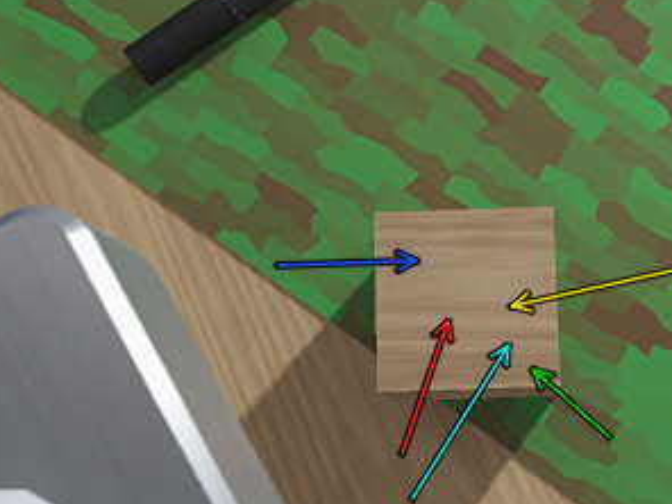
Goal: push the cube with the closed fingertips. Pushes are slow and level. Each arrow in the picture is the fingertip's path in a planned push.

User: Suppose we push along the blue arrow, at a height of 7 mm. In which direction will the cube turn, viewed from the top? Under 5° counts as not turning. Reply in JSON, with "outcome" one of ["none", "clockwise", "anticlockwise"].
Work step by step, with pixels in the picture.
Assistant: The push goes from (277, 265) to (415, 260).
In the picture, it goes mostly right.
The center of mass is at (470, 309). Projected to the push's height, it's at (474, 317).
The push's line passes above the center of mass.
Pushing right, above the center of mass, turns it clockwise.
Answer: {"outcome": "clockwise"}
